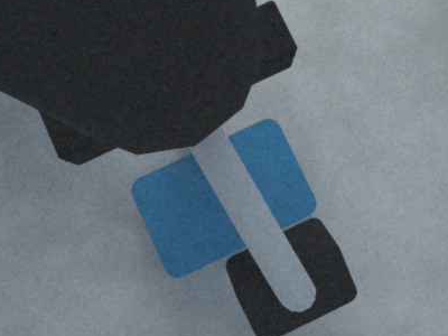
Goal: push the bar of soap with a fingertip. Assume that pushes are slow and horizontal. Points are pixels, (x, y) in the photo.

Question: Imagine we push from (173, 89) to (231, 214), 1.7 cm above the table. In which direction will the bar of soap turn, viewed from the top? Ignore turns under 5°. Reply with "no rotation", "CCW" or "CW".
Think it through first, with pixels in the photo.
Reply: In the photo, it goes mostly down.
The center of mass is at (224, 197).
The push's line passes through the center of mass.
Pushing down, through the center of mass, slides it with almost no turn.
Answer: no rotation
